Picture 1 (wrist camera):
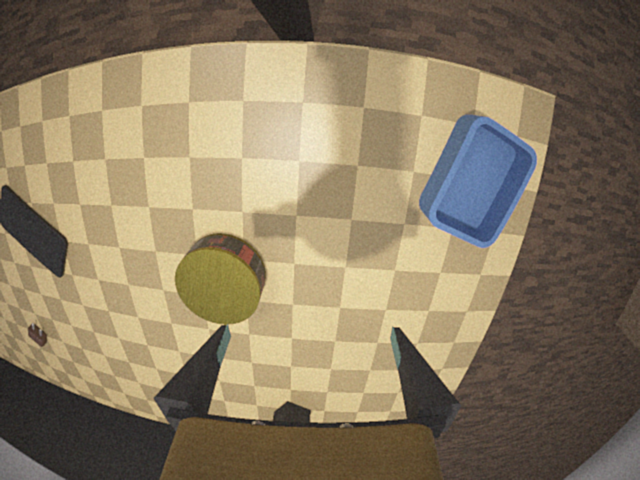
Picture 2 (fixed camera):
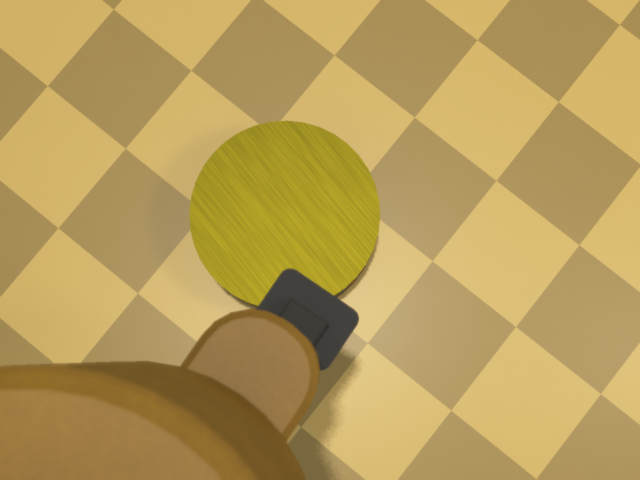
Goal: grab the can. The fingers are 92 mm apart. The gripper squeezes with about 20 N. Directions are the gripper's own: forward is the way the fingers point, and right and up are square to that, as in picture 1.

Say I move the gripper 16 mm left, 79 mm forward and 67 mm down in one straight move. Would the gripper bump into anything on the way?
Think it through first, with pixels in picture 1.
Path of the gripper's tip: (309, 333) to (297, 328)
Height above the table: 132 mm to 53 mm
Nothing is in the way.
Answer: No

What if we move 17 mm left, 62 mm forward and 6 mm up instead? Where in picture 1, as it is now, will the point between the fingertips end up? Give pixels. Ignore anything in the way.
(288, 267)

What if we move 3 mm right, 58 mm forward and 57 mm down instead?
(317, 336)

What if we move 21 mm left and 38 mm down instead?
(278, 375)
